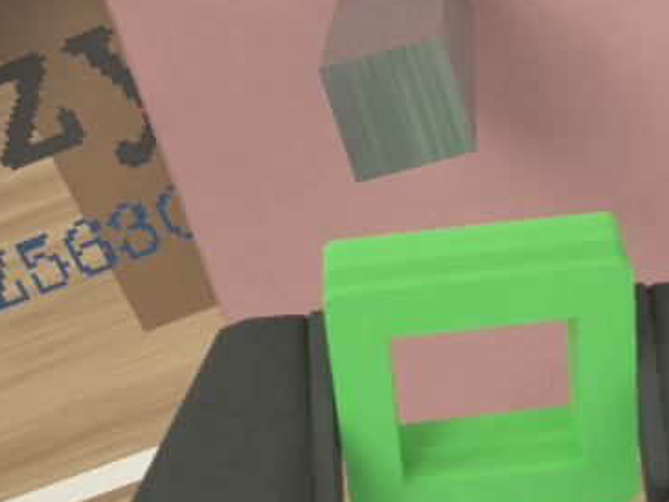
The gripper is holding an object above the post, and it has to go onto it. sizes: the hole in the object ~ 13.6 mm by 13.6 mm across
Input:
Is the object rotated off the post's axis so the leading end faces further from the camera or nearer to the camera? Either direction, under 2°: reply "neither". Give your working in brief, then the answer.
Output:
If it were straight, the object would be seen about 29° from end-on
It's seen about 36° from end-on
Its rear end leans 36 - 29 = 7° further from the camera, so its leading end points nearer to the camera
Final answer: Nearer

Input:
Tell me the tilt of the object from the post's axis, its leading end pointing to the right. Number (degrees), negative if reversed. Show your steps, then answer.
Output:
Leading end at (479, 344)
10 mm back along its center line: (492, 427)
If it were straight, that would be at (480, 412)
The difference has a component of 12.8 px to the right
At about 14.03 px/mm, that's 12.8 / 14.03 = 0.9 mm
Its rear end leans asin(0.9 / 10) = 5° that way, so its leading end points to the left
Final answer: -5

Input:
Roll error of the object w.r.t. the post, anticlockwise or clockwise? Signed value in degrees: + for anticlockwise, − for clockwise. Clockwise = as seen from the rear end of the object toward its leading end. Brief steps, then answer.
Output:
Across its leading end, its midline runs from (337, 359) to (619, 328)
Matched to the post, that would run from (343, 382) to (616, 305)
So it's rolled about 12° clockwise
Final answer: -12

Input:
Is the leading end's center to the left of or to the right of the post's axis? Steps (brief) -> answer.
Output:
Leading end at (479, 344), post at (398, 110)
Gap along the axis ≈ 31.7 mm
Pushed straight on, it lands at (476, 183)
Its miss has a component of 81.6 px to the right
Scale that way ≈ 10.57 px/mm
Offset = 81.6 / 10.57 = 7.7 mm
Final answer: Right

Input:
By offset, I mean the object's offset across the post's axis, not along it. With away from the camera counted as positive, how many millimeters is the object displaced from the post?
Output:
7.1 mm

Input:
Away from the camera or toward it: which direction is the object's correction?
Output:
Toward the camera.
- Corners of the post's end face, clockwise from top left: (318, 69), (441, 35), (476, 151), (356, 183)
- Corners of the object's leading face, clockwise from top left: (321, 239), (615, 208), (623, 440), (352, 470)
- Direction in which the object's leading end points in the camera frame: [-0.09, -0.46, 0.89]
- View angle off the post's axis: 20°
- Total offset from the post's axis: 10.5 mm
